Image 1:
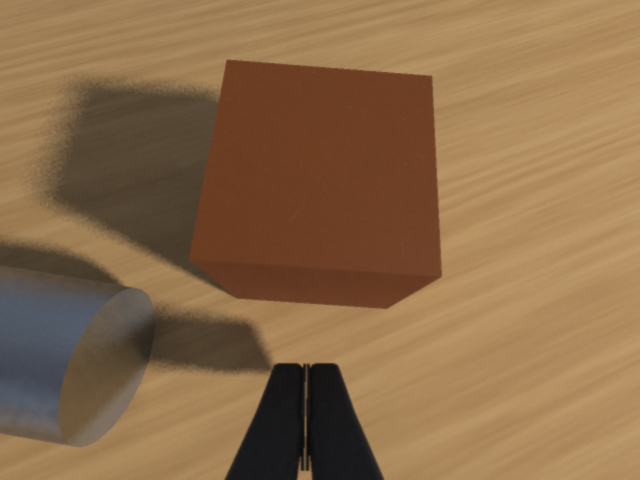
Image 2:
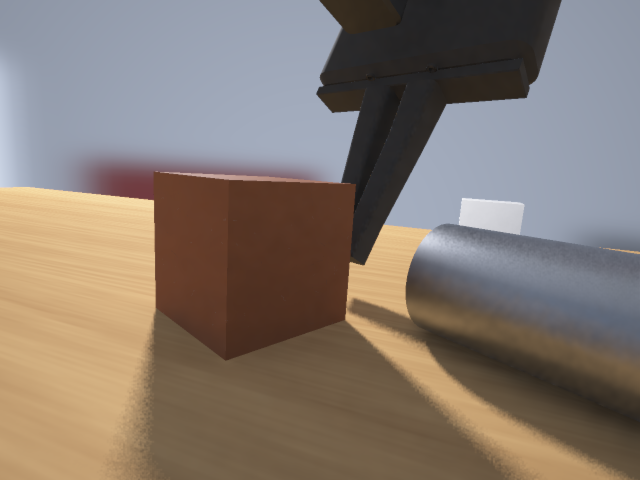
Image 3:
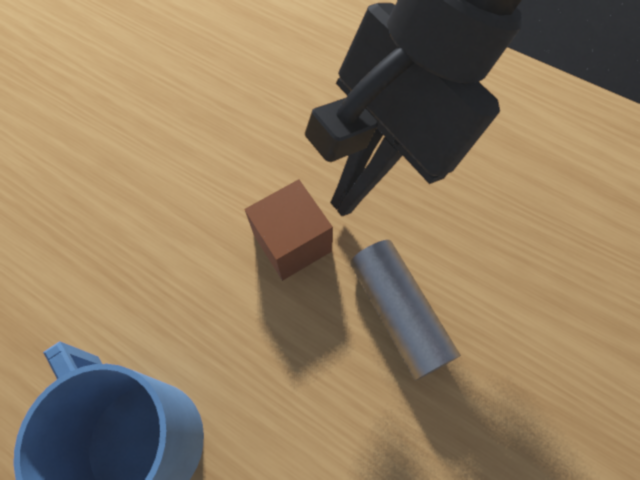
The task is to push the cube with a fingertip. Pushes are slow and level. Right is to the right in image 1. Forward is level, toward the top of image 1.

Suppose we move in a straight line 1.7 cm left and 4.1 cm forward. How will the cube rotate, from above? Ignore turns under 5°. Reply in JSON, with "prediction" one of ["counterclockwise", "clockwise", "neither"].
{"prediction": "clockwise"}

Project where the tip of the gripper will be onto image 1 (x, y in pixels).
[252, 242]
